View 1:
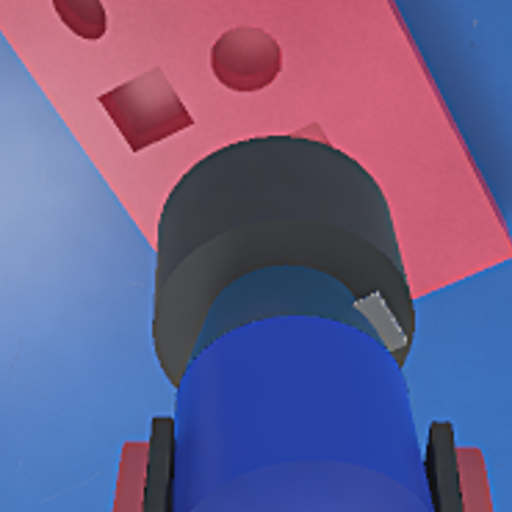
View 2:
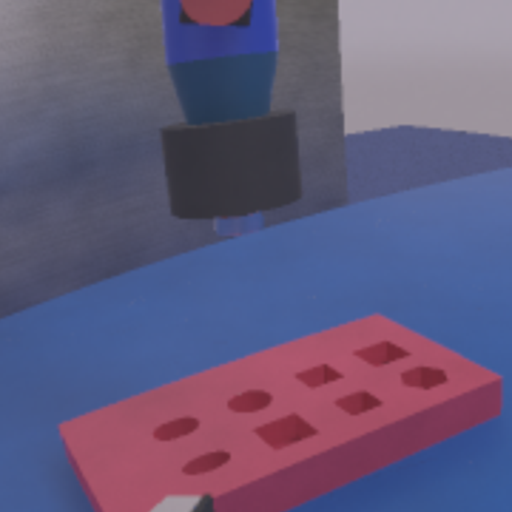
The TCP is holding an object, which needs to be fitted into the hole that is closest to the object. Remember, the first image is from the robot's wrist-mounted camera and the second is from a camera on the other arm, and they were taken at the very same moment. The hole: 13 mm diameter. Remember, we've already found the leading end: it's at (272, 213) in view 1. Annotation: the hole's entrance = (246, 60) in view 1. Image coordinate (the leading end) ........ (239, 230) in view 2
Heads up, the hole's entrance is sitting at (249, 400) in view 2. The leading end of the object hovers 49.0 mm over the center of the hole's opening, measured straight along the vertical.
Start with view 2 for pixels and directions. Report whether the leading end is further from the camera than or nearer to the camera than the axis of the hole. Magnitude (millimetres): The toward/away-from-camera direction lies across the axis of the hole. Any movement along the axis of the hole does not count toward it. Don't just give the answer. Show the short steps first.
View 2: leading end at (239, 230), hole at (249, 400)
View 1: leading end at (272, 213), hole at (246, 60)
Let g be the gap along the axis, d the offset away from view 2's camera, and s the offset to the right in view 2
s ≈ 3.6 mm
In view 2 it looks 44.9 mm out along the axis: 0.88 g + 0.47 d = 44.9
In view 1 it looks 4.1 mm across the axis (right is positive): 0.99 d + 0.11 s = 4.1
Solving: g = 49.0 mm, d = 3.7 mm
Answer: 3.7 mm further

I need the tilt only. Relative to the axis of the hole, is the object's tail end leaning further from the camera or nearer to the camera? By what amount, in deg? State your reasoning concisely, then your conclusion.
If it were straight, the object would be seen about 75° from end-on
It's seen about 77° from end-on
Its tail end leans 77 - 75 = 2° further from the camera, so its leading end points nearer to the camera
Answer: 2° further
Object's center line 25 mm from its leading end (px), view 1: (281, 309)
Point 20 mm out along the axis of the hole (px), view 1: (246, 109)
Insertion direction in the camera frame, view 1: [0.00, -0.55, 0.83]
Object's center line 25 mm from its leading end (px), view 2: (229, 137)
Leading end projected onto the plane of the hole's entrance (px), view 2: (261, 392)
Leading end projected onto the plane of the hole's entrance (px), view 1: (268, 76)

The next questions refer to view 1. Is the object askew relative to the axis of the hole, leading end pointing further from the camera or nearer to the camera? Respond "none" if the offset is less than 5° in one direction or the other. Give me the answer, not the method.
none

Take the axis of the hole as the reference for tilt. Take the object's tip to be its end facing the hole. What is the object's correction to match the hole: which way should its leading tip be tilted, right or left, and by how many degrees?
Right, 2 degrees

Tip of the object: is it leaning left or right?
Left.

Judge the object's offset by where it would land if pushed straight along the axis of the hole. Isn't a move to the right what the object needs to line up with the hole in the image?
No

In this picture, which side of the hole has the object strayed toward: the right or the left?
It has strayed toward the right.

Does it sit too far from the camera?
Yes.
